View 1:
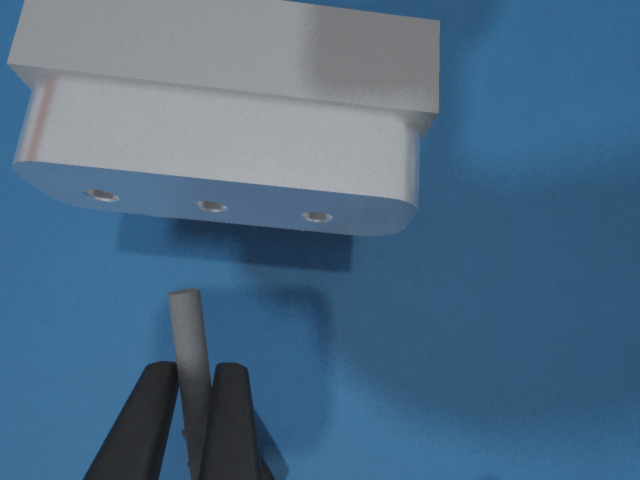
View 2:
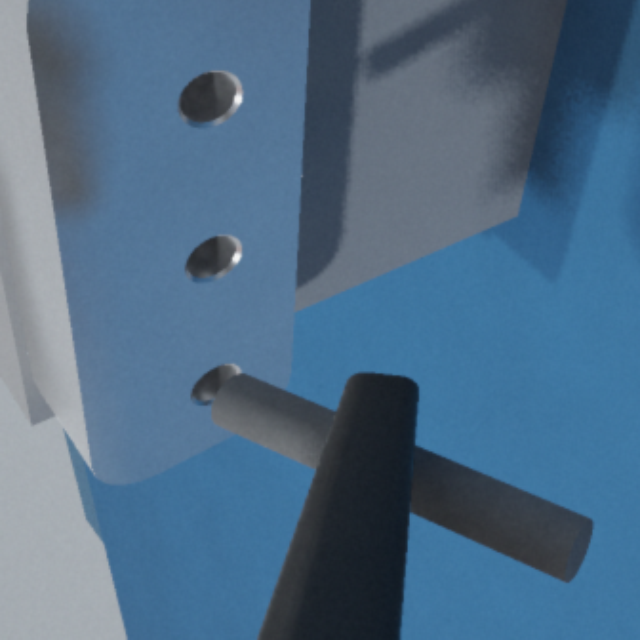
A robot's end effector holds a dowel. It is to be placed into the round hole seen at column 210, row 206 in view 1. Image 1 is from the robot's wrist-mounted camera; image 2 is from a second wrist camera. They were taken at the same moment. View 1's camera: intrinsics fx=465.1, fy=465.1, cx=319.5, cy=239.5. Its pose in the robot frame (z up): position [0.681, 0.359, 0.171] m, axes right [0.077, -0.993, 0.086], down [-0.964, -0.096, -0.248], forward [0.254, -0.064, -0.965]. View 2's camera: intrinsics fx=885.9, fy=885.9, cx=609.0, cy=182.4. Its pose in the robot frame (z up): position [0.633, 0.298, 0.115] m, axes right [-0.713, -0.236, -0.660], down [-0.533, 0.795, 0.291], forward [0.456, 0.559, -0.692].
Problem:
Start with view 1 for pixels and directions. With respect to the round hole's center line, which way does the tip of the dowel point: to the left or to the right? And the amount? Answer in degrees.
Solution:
left, 14.7°
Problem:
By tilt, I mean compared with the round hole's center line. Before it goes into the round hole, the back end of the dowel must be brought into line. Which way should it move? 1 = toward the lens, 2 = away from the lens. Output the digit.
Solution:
1
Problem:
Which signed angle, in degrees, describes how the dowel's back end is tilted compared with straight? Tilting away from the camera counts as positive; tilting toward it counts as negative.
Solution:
+15.1°
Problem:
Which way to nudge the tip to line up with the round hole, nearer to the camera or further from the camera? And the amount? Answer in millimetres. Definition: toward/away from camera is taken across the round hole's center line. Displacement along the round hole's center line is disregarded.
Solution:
further, 7.8 mm
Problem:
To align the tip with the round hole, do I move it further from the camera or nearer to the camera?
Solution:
further
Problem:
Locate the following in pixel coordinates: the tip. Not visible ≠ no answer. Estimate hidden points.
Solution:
(184, 291)
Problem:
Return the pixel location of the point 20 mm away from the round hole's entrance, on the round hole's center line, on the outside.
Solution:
(197, 300)
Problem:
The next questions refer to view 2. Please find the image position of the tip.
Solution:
(232, 399)
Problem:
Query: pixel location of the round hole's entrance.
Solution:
(214, 259)
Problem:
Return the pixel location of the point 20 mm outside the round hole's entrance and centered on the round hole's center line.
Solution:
(306, 362)
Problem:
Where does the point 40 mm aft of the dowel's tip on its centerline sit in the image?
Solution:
(573, 548)
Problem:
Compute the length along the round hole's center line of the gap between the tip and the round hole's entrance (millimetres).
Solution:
19.4 mm
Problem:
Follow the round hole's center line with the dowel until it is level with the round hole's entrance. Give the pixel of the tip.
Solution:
(145, 291)
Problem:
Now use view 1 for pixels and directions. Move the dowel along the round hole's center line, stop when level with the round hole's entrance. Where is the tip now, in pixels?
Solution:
(199, 192)
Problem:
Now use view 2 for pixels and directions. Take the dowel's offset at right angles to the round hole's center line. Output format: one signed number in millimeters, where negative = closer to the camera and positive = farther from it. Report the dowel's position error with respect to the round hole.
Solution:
-2.4
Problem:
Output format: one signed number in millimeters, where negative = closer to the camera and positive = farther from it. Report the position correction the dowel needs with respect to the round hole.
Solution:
2.4
